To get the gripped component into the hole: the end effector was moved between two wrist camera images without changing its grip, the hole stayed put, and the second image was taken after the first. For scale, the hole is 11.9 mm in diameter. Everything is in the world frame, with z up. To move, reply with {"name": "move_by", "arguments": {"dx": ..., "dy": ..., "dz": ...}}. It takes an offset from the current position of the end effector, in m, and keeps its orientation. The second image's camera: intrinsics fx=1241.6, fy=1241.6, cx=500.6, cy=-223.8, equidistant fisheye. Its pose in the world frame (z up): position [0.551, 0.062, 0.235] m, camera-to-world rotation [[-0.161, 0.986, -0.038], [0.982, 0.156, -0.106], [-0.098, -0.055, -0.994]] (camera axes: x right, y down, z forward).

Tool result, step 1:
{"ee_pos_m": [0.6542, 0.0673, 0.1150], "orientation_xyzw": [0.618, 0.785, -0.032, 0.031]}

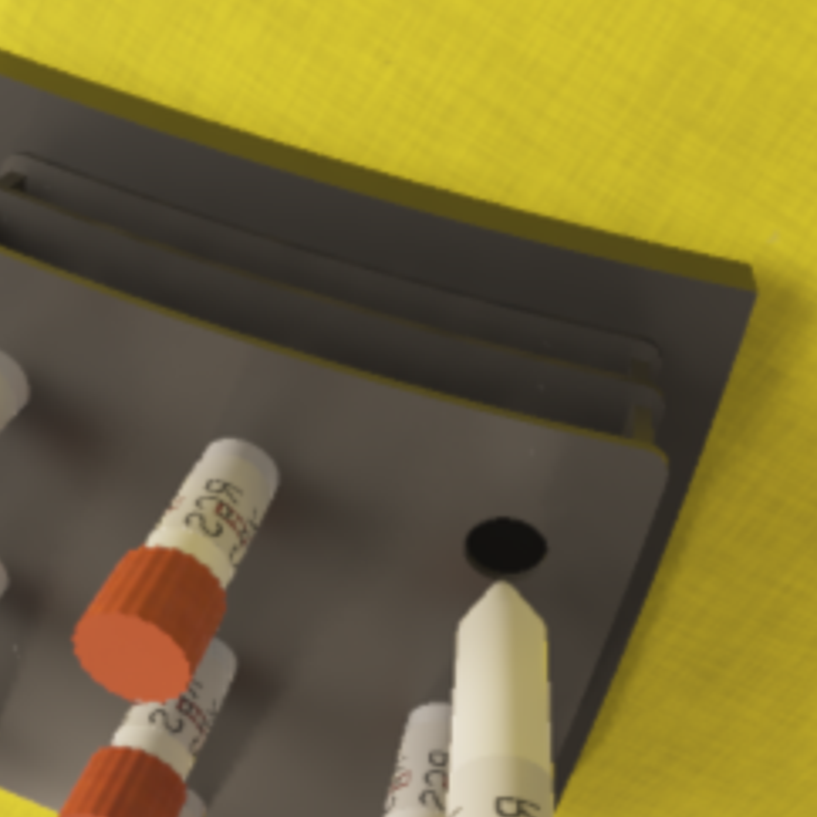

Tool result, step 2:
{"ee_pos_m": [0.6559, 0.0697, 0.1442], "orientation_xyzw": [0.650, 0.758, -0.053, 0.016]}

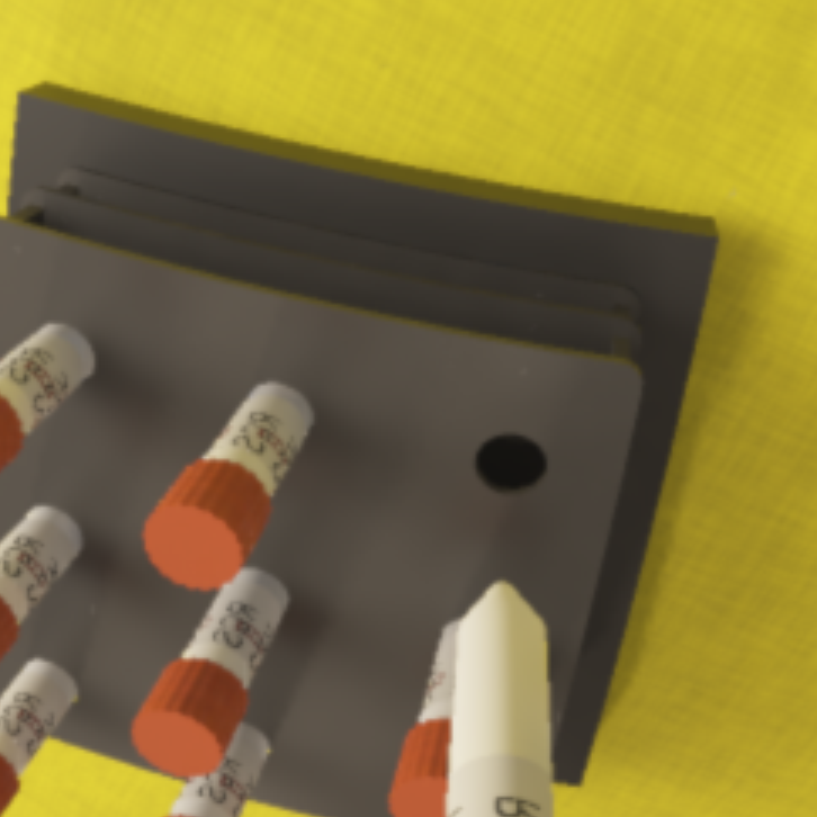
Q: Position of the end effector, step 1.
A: [0.6542, 0.0673, 0.1150]
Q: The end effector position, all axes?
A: [0.6559, 0.0697, 0.1442]
